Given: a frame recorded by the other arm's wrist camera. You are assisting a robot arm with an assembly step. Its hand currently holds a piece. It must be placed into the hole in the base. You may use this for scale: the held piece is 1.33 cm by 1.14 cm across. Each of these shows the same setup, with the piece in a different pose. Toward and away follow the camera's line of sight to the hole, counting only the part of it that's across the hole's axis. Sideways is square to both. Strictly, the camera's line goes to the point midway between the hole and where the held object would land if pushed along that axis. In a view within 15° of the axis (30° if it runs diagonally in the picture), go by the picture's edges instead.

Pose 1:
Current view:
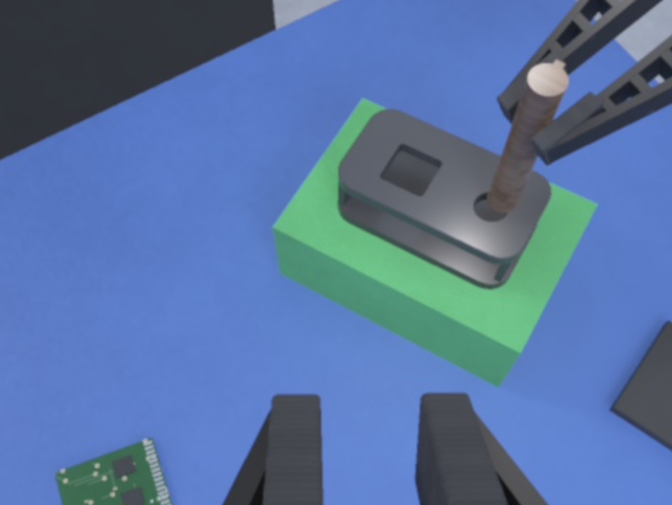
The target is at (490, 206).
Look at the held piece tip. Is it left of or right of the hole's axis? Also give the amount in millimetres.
right, 3 mm
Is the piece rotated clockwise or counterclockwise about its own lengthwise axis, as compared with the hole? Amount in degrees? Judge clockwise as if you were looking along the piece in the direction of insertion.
clockwise, 4.6 degrees
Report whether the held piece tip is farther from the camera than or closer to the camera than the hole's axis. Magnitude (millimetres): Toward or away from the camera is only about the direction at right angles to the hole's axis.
farther, 2 mm
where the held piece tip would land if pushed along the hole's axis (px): (500, 205)
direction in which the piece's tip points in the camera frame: [0.03, 0.35, 0.94]

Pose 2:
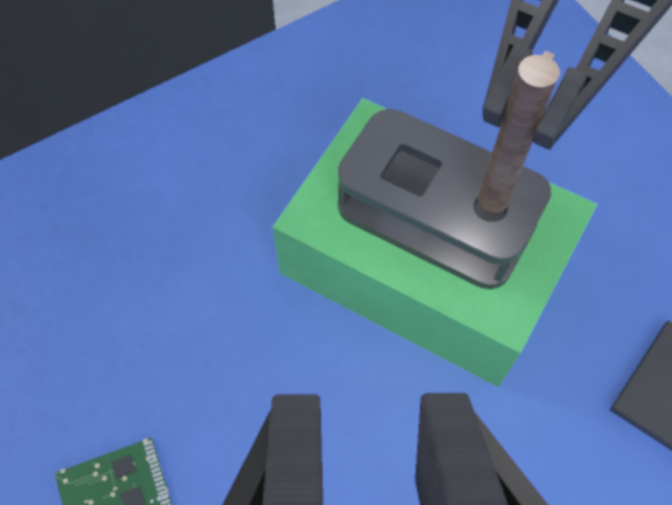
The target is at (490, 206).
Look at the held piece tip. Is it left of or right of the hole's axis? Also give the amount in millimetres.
0 mm
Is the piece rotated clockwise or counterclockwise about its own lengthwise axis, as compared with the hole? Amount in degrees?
0.0 degrees
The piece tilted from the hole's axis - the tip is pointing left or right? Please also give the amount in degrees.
0.0 degrees
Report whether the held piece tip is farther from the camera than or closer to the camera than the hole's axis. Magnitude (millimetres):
0 mm
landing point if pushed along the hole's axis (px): (490, 206)
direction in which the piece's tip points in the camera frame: [0.02, 0.39, 0.92]

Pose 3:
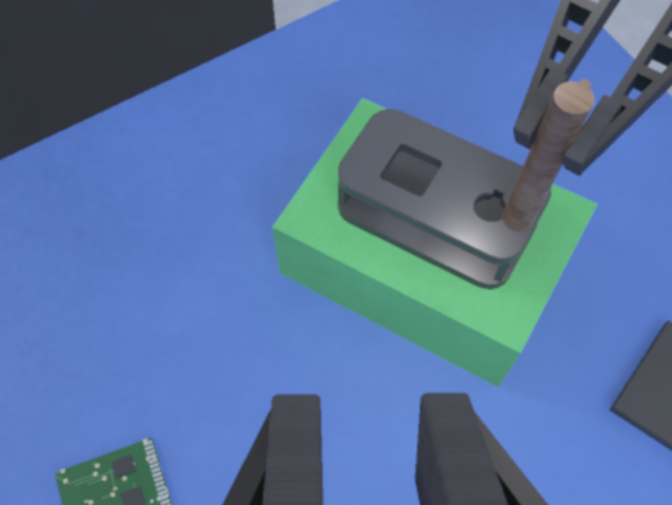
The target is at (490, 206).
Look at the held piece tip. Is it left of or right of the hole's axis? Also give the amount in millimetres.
right, 11 mm
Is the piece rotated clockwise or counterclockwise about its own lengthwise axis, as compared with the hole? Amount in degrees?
clockwise, 7.8 degrees
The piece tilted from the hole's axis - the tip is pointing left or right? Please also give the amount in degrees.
left, 1.0 degrees
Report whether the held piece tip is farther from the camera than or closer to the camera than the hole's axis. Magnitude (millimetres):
closer, 2 mm
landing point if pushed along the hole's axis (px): (517, 220)
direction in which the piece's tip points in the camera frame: [0.00, 0.38, 0.93]

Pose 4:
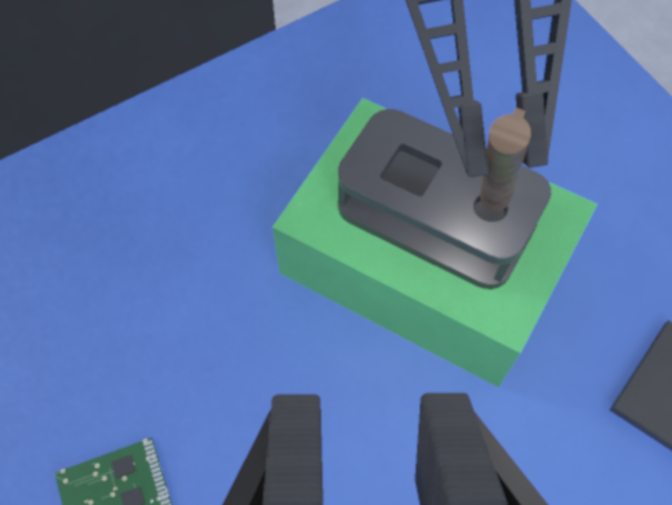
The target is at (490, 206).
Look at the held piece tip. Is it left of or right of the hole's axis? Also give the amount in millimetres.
0 mm
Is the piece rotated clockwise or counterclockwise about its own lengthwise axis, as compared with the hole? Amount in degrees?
counterclockwise, 4.2 degrees
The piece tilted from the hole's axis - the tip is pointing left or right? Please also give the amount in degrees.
right, 1.9 degrees
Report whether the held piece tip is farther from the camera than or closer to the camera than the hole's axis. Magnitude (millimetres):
farther, 2 mm
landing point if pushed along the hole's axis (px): (493, 202)
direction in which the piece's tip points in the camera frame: [0.17, 0.08, 0.98]

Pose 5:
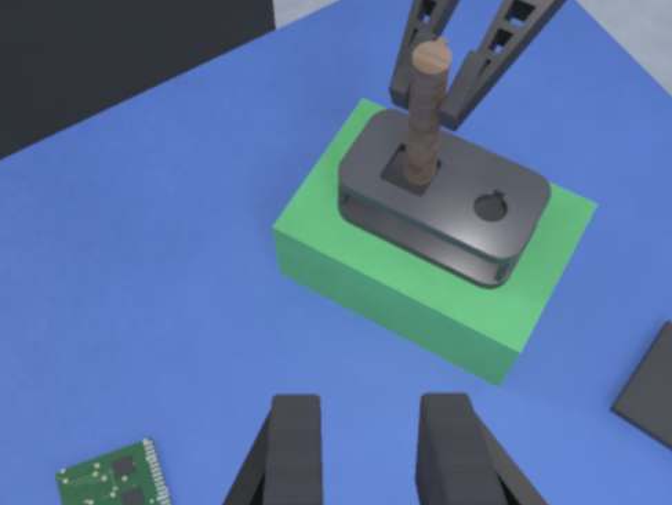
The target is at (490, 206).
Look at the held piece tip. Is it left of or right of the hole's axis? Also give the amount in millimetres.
left, 29 mm
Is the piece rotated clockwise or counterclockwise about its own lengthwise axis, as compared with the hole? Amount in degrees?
0.0 degrees
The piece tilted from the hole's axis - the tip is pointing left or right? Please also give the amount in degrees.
right, 1.5 degrees
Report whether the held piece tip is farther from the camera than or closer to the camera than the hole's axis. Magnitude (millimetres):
farther, 7 mm
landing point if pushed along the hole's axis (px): (418, 175)
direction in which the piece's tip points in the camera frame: [0.07, 0.30, 0.95]

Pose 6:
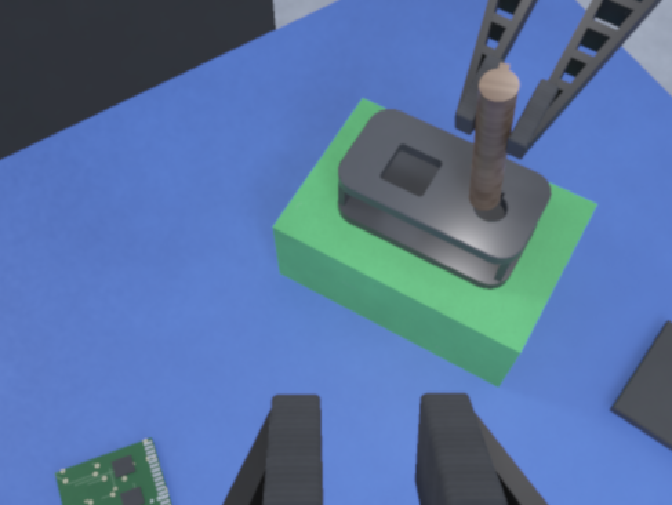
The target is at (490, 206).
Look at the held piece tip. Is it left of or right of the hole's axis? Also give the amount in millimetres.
left, 3 mm
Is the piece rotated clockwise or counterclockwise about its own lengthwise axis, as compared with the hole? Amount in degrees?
counterclockwise, 12.9 degrees
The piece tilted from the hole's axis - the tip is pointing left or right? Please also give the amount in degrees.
right, 5.2 degrees
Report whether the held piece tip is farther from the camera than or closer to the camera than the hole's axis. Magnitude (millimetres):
farther, 3 mm
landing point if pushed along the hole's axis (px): (483, 198)
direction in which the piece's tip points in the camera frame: [0.14, 0.32, 0.94]

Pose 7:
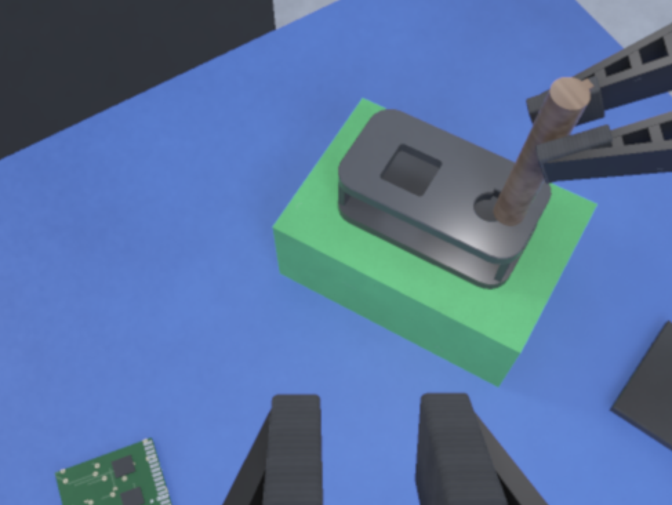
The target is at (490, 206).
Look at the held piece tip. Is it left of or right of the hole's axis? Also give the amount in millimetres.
right, 7 mm
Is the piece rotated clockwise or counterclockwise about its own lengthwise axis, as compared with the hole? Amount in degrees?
clockwise, 28.1 degrees
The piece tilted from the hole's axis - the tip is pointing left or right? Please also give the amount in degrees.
left, 3.0 degrees
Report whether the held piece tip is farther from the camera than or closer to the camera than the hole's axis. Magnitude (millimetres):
closer, 1 mm
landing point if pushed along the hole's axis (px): (507, 215)
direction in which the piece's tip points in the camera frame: [-0.03, 0.37, 0.93]

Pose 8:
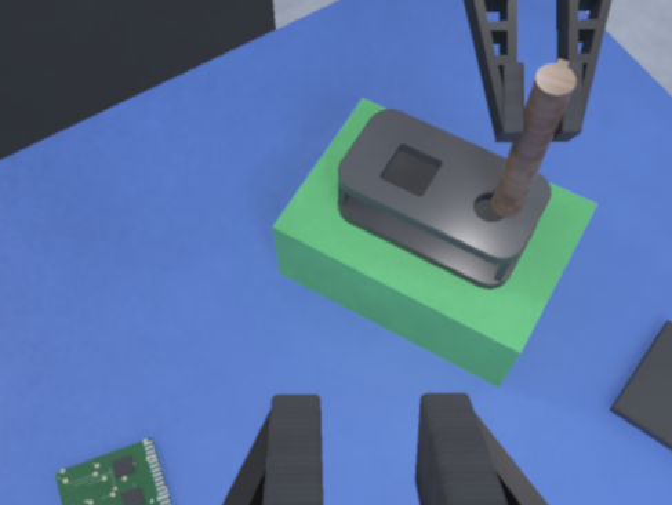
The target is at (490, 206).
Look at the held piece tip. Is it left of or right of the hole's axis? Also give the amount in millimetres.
right, 5 mm
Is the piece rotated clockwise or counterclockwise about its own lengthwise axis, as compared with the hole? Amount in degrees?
counterclockwise, 5.9 degrees
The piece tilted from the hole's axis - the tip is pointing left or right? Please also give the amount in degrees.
0.0 degrees
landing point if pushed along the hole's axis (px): (505, 208)
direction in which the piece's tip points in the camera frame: [0.02, 0.39, 0.92]
